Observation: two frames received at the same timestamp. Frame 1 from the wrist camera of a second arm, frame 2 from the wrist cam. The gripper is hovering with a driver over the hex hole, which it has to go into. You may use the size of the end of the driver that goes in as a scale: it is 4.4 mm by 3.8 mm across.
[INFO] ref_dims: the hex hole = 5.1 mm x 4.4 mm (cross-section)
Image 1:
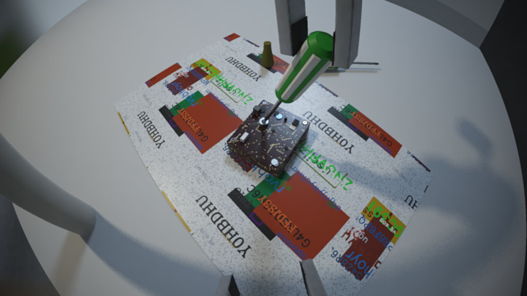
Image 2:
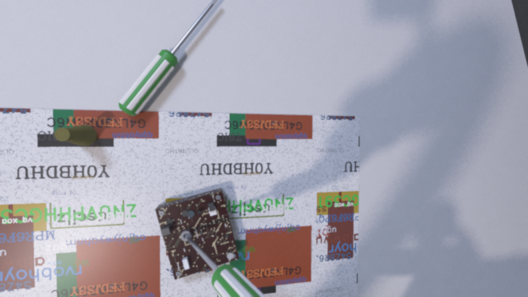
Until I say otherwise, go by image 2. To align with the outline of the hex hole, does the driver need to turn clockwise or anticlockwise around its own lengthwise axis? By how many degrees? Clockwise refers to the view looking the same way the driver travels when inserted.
Hard to tell from this view: probably between 28 degrees clockwise and 26 degrees anticlockwise. A closer look or another angle would help.
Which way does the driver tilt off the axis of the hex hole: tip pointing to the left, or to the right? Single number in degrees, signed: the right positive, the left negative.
-24
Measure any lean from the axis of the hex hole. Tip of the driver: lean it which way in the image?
Right
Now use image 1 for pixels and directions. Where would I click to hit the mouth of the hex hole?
(263, 121)
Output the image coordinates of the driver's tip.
(264, 121)
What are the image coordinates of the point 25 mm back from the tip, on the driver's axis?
(269, 114)
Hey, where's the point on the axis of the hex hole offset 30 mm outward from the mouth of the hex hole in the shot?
(263, 104)
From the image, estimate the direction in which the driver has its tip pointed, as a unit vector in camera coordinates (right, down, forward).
[-0.21, 0.18, 0.96]
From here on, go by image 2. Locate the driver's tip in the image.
(186, 236)
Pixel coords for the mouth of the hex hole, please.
(185, 236)
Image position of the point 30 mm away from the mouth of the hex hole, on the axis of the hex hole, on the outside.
(182, 248)
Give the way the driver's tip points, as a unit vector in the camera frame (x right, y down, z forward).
[-0.57, -0.09, 0.81]
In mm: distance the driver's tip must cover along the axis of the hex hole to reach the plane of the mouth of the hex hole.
1 mm
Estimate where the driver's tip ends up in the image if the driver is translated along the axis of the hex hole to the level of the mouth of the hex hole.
(187, 236)
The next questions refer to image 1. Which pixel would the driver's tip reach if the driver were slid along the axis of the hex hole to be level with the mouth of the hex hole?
(264, 121)
